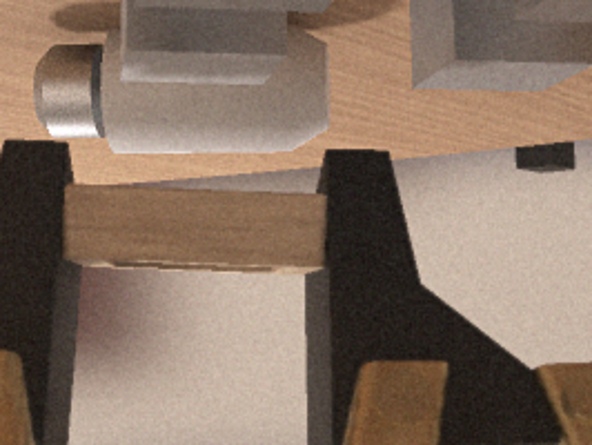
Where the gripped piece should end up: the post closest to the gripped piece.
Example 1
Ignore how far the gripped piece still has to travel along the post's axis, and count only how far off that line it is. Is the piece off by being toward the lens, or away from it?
Away from the lens, 5 mm.
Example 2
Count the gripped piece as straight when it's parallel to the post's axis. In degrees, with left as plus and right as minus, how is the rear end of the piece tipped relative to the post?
+2°
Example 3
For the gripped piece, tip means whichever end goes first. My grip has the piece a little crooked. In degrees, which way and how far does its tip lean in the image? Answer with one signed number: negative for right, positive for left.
-2°
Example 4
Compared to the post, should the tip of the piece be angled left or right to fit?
Left.
